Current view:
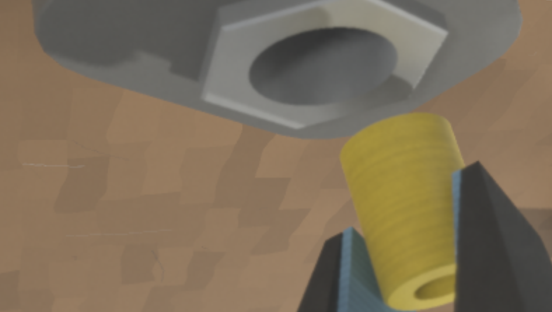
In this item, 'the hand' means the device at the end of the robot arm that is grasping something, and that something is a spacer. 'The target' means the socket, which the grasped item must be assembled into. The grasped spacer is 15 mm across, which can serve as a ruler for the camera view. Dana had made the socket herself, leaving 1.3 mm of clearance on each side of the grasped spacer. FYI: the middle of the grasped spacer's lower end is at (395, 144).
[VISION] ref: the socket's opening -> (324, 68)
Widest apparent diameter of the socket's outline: 150 px
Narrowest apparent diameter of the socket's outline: 76 px
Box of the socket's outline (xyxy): [248, 26, 397, 105]
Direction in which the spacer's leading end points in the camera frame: [-0.31, -0.89, 0.33]
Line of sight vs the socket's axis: 60°
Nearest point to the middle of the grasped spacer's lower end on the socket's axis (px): (330, 100)
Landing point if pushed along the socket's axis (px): (389, 114)
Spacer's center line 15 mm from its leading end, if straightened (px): (418, 250)

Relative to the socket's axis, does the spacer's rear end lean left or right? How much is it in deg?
6° right

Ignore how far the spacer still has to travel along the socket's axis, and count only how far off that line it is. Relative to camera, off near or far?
Far

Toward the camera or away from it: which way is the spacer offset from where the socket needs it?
Away
